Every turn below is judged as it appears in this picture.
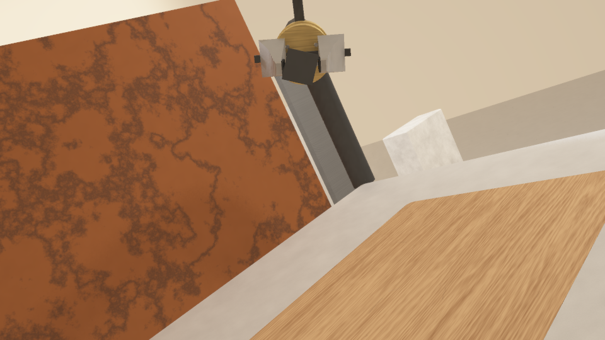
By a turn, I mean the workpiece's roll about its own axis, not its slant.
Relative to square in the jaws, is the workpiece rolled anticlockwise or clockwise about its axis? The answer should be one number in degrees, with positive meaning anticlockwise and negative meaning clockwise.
-17
